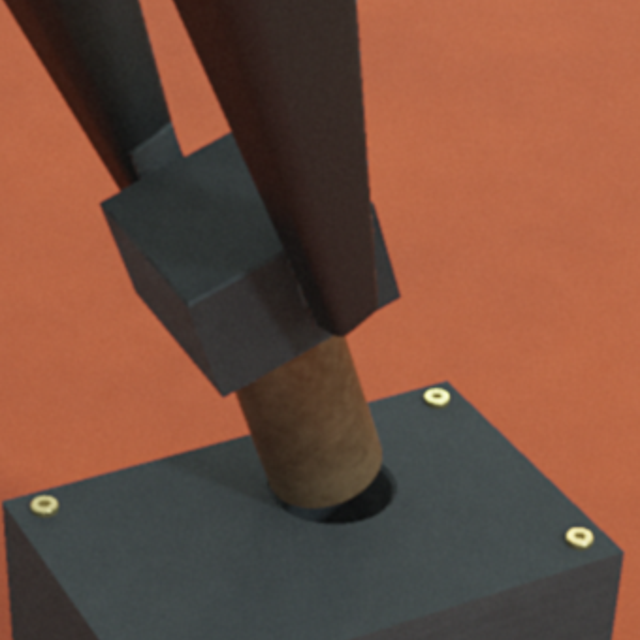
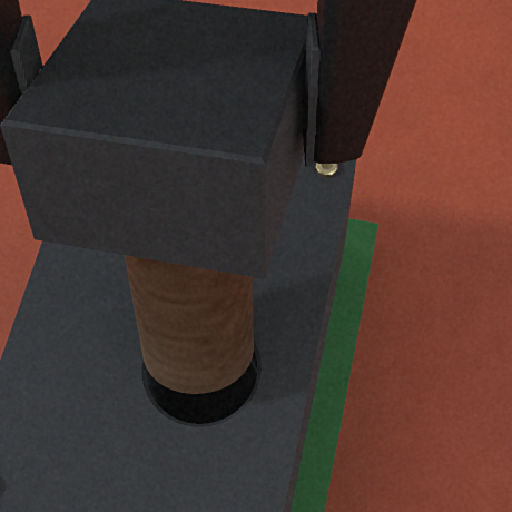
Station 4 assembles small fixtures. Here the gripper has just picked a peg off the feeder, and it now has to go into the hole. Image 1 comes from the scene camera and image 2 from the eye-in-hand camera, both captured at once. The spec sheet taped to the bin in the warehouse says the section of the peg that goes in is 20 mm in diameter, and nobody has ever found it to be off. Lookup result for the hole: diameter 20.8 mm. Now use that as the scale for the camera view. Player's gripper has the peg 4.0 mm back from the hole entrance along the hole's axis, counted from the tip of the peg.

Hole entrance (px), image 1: (332, 485)
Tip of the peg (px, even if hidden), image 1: (326, 470)
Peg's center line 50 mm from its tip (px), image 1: (249, 250)
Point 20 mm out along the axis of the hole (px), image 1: (336, 387)
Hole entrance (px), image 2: (201, 368)
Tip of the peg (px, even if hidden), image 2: (198, 353)
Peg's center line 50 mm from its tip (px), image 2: (176, 128)
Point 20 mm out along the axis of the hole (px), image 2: (188, 331)
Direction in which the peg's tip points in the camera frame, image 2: [0.00, 0.65, 0.76]
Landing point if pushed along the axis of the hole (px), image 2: (201, 360)
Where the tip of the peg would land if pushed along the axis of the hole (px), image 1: (326, 489)
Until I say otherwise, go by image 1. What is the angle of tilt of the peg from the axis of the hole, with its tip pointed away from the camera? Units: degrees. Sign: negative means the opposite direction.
11.5
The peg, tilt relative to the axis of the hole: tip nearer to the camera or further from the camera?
Further
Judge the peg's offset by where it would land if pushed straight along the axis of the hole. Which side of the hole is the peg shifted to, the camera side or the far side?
The camera side, 1.1 mm.
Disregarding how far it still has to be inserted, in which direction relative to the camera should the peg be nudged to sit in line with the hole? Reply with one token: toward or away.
away
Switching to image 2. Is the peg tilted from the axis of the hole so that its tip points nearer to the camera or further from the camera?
Nearer
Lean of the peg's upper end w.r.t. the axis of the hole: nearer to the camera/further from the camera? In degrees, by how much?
Further, 17.3°
